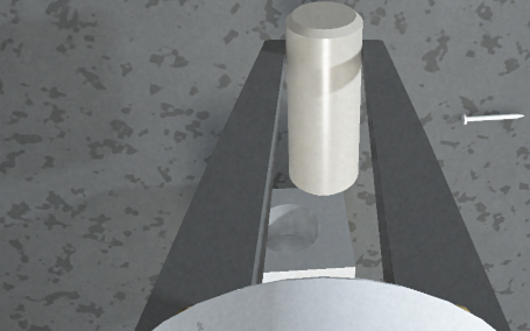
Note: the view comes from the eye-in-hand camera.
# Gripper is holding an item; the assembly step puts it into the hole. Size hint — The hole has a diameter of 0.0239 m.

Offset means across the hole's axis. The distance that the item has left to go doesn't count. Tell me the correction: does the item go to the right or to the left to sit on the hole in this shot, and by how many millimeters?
To the left, 12 millimeters

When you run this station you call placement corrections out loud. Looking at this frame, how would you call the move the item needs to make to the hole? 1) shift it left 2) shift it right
1

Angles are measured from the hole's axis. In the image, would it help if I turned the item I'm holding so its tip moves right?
No

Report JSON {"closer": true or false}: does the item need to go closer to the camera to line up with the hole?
{"closer": false}

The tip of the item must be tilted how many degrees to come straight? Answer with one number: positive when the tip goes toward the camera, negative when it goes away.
-1.8°
